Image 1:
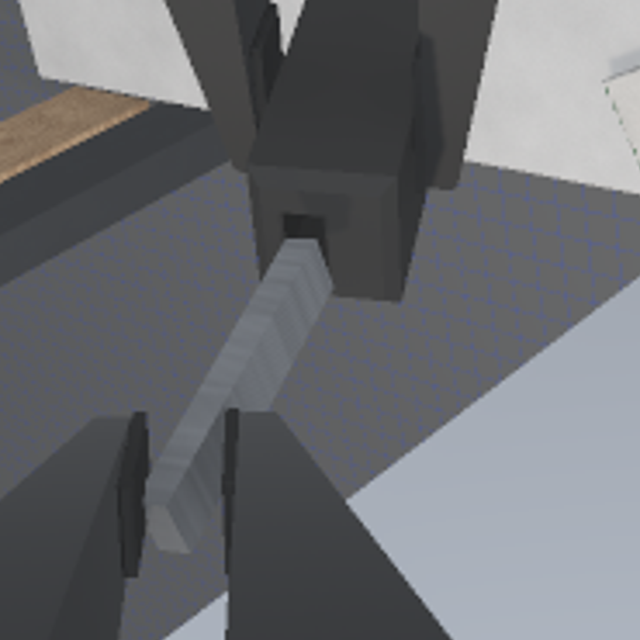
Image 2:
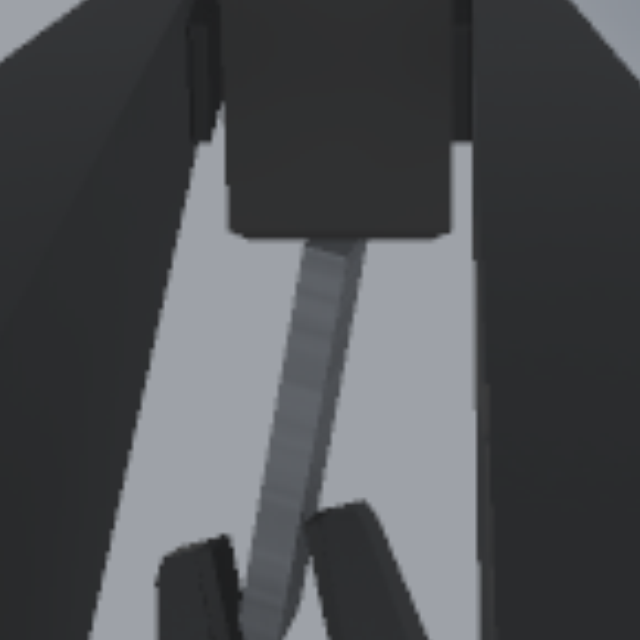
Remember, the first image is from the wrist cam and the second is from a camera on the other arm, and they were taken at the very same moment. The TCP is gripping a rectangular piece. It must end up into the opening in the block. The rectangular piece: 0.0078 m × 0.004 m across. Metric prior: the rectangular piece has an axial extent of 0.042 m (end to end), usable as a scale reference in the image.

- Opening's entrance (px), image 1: (304, 243)
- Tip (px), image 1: (310, 262)
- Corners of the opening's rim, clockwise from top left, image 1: (281, 215), (322, 218), (327, 271), (287, 268)
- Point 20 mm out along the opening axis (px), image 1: (268, 362)
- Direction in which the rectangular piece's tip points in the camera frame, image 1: [0.40, -0.69, 0.60]
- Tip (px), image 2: (338, 232)
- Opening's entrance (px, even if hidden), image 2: (321, 194)
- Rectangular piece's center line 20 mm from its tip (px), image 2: (303, 427)
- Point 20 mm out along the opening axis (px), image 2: (325, 396)
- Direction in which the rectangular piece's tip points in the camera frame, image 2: [0.18, -0.94, -0.29]
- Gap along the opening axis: 3.5 mm
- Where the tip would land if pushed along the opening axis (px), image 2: (337, 195)
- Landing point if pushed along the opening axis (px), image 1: (316, 243)
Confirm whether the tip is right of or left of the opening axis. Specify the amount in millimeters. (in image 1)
1.3 mm right
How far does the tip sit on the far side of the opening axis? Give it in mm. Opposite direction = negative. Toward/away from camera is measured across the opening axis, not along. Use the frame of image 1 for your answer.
-0.6
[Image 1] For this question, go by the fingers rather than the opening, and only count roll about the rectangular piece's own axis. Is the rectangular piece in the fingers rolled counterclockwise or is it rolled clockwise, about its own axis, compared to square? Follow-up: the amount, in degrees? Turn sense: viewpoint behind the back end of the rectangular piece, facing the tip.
17.3 deg counterclockwise
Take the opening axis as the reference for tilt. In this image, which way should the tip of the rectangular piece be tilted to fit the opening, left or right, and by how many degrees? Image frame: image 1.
Left, 9.5 degrees
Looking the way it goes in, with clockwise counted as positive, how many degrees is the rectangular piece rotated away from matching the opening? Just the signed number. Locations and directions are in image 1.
-13.1
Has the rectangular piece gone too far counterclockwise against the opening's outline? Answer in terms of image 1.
Yes
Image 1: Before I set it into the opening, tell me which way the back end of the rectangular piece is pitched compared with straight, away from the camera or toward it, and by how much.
Away from the camera by 3.6°
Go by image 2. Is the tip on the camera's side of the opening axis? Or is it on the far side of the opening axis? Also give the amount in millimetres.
0.4 mm to the camera's side
